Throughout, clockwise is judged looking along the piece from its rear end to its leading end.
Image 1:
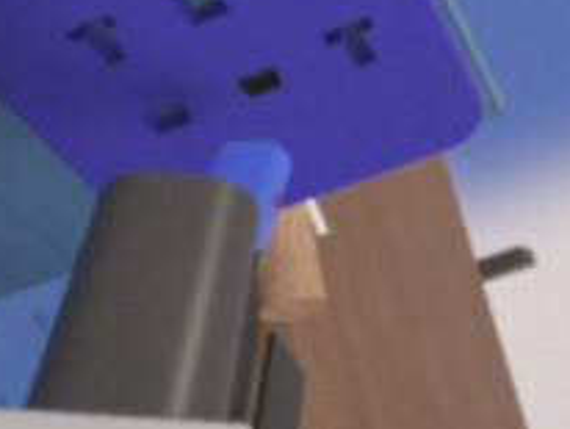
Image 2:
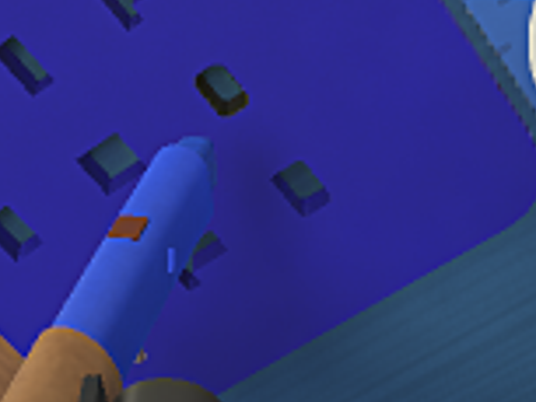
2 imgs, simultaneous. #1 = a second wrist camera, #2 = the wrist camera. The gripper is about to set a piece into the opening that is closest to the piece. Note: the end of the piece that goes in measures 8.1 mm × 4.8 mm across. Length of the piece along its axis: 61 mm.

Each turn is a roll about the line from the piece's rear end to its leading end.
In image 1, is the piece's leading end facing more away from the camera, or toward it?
away
